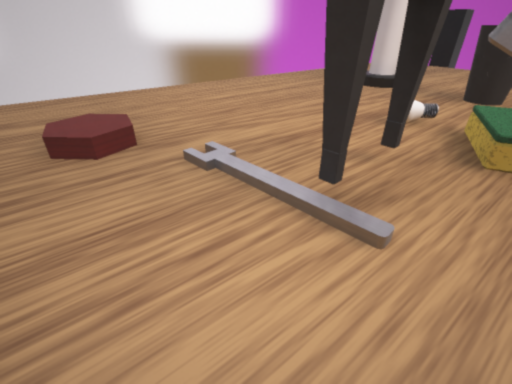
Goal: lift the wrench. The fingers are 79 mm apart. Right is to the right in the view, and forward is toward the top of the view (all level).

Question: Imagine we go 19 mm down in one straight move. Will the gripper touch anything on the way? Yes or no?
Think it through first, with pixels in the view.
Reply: Path of the gripper's tip: [363, 160] to [358, 182]
Height above the table: 13 mm to -6 mm
After 13 mm, a finger hits the table at [316, 195].
Answer: Yes
